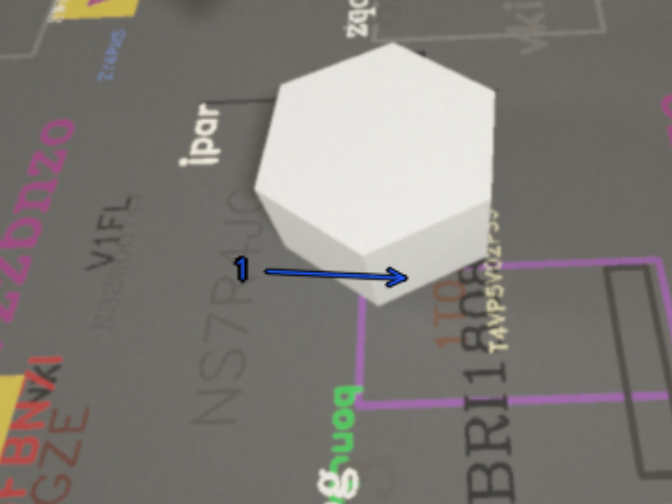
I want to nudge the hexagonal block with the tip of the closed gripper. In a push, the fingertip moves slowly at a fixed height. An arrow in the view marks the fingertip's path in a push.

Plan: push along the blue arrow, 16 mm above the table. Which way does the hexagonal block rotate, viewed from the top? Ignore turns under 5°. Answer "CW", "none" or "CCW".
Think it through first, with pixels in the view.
The push goes from [267, 271] to [403, 278].
In the view, it goes mostly right.
The center of mass is at [385, 172]. Projected to the push's height, it's at [386, 176].
The push's line passes below the center of mass.
Pushing right, below the center of mass, turns it counterclockwise.
Answer: CCW
